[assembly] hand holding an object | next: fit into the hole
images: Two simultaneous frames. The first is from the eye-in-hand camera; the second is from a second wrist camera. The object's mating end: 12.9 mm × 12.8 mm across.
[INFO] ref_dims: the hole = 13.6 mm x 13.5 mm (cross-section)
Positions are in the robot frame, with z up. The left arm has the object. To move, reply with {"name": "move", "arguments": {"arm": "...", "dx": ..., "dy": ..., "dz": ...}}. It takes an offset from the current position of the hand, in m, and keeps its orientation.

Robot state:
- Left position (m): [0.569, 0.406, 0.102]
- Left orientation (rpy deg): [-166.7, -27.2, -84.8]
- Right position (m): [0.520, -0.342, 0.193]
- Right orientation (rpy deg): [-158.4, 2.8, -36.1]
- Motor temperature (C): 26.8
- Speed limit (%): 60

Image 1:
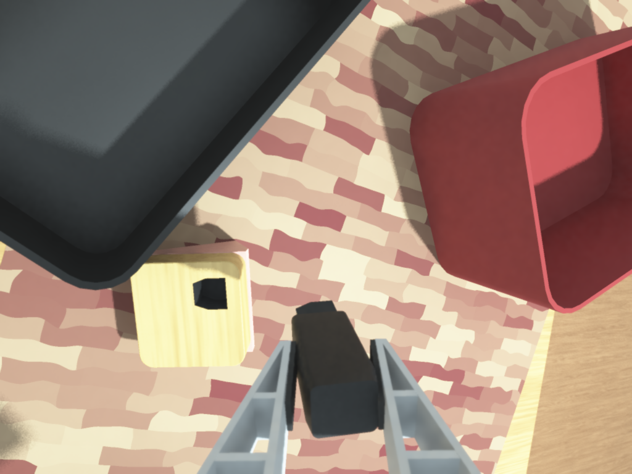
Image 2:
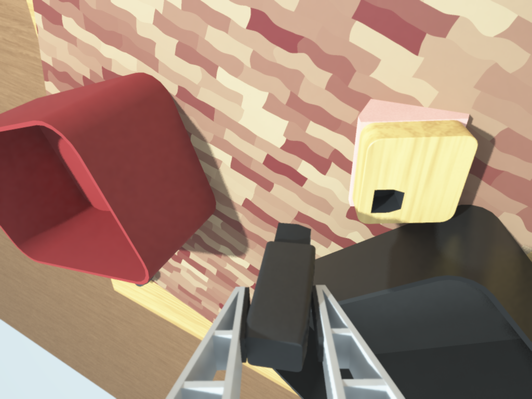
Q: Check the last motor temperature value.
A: 26.8 C
